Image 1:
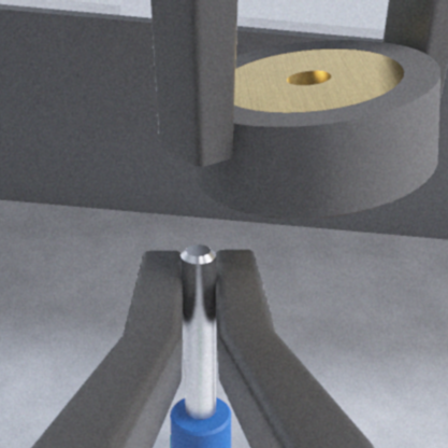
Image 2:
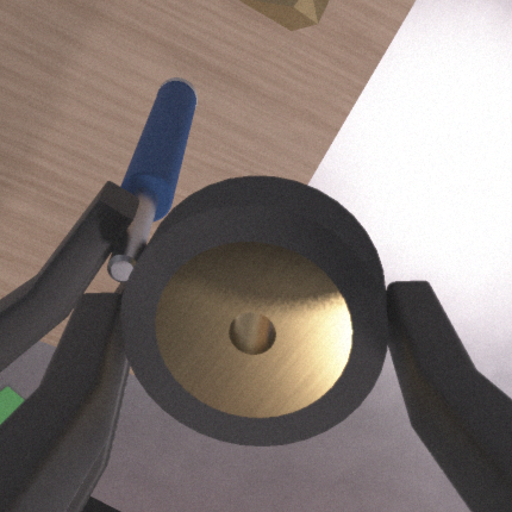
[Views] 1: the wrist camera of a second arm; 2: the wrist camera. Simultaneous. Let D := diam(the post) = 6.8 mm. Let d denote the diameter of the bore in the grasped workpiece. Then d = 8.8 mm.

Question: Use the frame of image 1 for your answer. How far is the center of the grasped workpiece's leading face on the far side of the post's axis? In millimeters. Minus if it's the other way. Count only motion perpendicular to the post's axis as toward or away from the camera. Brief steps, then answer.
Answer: Image 1: leading end at x=313, y=164, post at x=198, y=250
Image 2: leading end at x=262, y=292, post at x=122, y=270
Let g be the gap along the axis, d the offset away from image 1's camera, and s the offset to the right in image 1
s ≈ 22.8 mm
In image 1 it looks 17.6 mm out along the axis: 0.87 g + 0.49 d - 0.04 s = 17.6
In image 2 it looks -4.4 mm out along the axis: 0.47 g - 0.83 d + 0.3 s = -4.4
Solving: g = 10.4 mm, d = 19.4 mm
Answer: 19.4
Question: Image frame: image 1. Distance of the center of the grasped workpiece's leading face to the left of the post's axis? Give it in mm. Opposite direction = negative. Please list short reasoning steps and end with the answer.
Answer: Leading end at x=313, y=164, post at x=198, y=250
Gap along the axis ≈ 10.4 mm
Pushed straight on, it lands at x=310, y=209
Its miss has a component of 111.0 px to the right
Scale that way ≈ 4.88 px/mm
Offset = 111.0 / 4.88 = 22.7 mm
Answer: -22.7
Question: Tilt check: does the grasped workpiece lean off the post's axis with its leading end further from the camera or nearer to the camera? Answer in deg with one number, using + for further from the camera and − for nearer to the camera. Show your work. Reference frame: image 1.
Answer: Leading end at x=313, y=164
10 mm back along its center line: x=311, y=118
If it were straight, that would be at x=317, y=118
The difference has a component of 0.3 px nearer to the camera
At about 1.75 px/mm, that's 0.3 / 1.75 = 0.2 mm
Its rear end leans asin(0.2 / 10) = 1° that way, so its leading end points further from the camera
Answer: 1
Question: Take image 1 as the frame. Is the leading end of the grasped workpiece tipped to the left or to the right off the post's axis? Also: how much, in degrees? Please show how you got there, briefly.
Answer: Leading end at x=313, y=164
10 mm back along its center line: x=311, y=118
If it were straight, that would be at x=317, y=118
The difference has a component of 5.7 px to the left
At about 5.0 px/mm, that's 5.7 / 5.0 = 1.1 mm
Its rear end leans asin(1.1 / 10) = 6° that way, so its leading end points to the right
Answer: 6 deg right
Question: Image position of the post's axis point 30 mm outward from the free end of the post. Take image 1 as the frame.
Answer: x=196, y=102
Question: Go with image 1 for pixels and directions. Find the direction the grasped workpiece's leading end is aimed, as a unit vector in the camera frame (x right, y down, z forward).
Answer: [0.13, 0.85, 0.52]
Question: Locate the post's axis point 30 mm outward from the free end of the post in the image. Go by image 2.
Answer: x=99, y=344
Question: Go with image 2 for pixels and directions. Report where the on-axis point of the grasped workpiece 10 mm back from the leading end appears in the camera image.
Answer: x=257, y=313
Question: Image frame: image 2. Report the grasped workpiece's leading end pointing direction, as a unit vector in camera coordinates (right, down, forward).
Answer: [0.10, -0.42, 0.90]
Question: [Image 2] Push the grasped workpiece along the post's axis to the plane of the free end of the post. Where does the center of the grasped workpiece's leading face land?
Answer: x=262, y=269
